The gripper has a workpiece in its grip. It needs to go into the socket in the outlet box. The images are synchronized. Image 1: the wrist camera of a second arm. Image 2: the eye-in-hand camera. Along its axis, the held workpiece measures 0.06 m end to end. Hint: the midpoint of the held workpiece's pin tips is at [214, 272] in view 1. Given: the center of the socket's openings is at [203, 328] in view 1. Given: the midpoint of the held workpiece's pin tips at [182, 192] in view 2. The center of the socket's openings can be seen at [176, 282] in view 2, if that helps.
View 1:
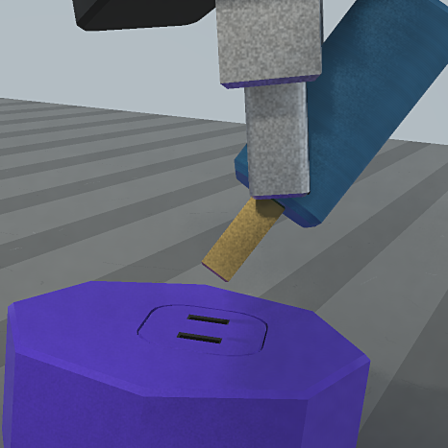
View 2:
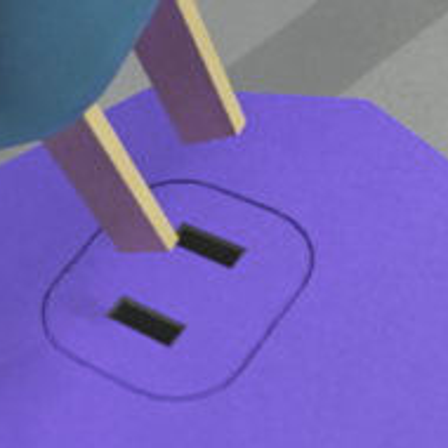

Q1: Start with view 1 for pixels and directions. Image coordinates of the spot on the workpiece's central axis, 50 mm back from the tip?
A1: [381, 59]

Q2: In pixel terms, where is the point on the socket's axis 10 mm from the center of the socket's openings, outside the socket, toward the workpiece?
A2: [209, 279]

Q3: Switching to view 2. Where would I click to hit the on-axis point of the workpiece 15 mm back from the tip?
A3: [101, 49]

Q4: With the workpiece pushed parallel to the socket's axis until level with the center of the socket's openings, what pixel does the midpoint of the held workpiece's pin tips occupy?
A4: [167, 282]

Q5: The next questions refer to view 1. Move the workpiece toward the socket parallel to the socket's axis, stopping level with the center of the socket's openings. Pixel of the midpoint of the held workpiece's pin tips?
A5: [208, 328]

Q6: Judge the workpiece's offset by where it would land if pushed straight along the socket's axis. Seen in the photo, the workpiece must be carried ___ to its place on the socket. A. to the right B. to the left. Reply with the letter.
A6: B

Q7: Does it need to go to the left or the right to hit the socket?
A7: left

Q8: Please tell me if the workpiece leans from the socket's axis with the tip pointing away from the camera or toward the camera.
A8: Toward

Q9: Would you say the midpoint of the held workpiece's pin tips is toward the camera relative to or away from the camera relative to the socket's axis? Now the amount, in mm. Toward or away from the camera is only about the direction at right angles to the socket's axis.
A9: 0 mm

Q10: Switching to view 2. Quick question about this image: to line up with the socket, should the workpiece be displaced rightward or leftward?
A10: It should be displaced rightward.

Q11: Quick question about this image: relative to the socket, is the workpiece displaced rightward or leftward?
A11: It's displaced leftward.
